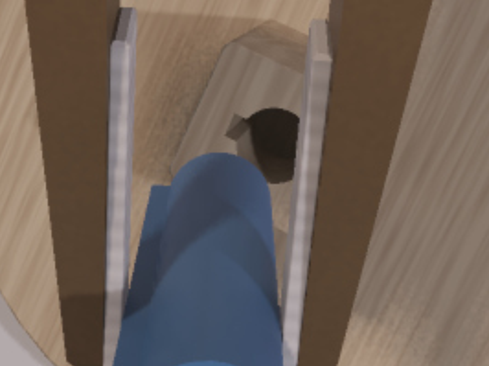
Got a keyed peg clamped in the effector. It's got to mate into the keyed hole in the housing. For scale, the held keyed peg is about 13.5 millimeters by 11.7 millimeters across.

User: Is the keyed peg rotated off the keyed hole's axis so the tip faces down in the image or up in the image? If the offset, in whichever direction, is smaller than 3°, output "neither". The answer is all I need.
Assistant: up
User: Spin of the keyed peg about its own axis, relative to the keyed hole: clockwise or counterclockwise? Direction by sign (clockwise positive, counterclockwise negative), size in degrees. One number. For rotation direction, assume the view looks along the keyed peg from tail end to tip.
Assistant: -20
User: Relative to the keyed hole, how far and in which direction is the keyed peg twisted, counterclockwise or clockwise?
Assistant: It's twisted 20° counterclockwise.
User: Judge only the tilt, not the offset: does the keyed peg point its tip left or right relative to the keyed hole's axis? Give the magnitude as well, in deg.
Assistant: left, 9°
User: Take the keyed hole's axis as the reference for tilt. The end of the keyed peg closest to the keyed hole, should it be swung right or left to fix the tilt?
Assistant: It should be swung right.
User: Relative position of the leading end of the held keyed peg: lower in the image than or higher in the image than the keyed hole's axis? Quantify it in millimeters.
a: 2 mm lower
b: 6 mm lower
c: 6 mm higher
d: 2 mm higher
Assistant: c
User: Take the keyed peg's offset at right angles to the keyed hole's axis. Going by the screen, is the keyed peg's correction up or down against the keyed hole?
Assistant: The correction is down on the screen.
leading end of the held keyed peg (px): [219, 202]
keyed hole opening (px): [274, 145]
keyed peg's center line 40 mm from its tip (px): [212, 345]
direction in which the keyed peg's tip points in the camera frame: [0.07, -0.27, 0.96]
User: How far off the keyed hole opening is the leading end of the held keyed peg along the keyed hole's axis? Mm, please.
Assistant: Hard to tell from nearly end-on: probably 64 to 88 mm. A side view would help.
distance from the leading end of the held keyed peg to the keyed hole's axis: 7 mm
